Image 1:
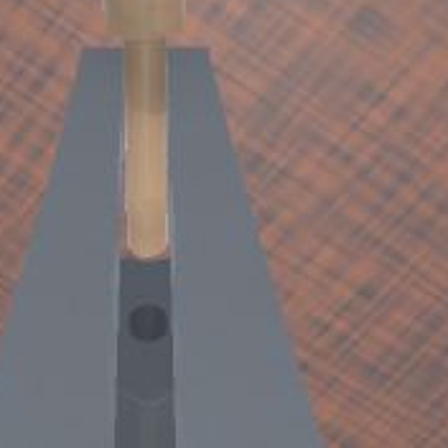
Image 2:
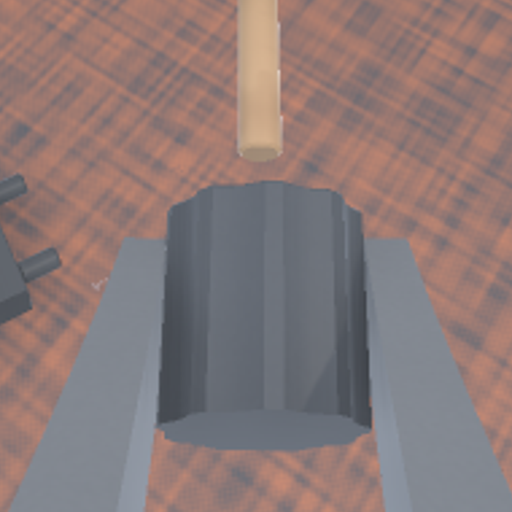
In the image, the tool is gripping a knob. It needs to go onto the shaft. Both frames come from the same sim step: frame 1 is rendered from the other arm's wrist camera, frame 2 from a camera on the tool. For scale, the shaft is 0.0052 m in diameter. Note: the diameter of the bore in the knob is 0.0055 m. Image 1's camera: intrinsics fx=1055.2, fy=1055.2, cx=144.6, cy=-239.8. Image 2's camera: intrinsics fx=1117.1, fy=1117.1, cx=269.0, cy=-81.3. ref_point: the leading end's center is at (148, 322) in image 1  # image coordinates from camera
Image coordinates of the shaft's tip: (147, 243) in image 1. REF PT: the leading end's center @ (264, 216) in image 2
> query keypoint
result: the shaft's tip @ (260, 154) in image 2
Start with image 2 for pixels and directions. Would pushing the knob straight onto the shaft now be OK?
Not yet. Move the knob 4.0 mm away from the viewer. Then push it straight on.

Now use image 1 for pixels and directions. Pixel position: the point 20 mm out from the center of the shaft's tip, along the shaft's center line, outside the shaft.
(148, 355)

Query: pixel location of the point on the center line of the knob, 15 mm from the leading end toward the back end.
(146, 402)

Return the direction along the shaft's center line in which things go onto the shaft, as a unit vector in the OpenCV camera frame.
[-0.01, -0.93, -0.37]

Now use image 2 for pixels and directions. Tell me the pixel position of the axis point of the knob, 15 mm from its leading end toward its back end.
(264, 355)

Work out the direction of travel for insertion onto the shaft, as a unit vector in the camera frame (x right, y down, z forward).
[-0.02, -0.81, 0.59]

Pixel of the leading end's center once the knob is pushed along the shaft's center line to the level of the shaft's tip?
(263, 139)

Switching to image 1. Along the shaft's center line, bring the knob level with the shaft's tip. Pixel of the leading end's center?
(147, 268)
